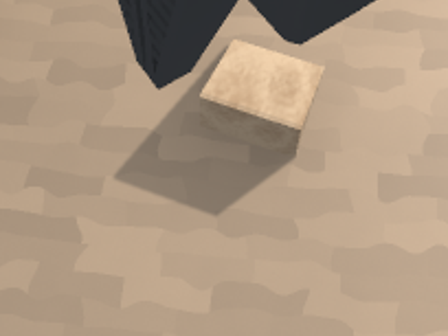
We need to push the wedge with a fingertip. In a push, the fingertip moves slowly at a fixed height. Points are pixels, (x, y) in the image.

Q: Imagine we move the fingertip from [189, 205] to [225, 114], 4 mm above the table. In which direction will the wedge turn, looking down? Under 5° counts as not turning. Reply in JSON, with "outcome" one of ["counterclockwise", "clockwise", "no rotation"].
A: {"outcome": "clockwise"}
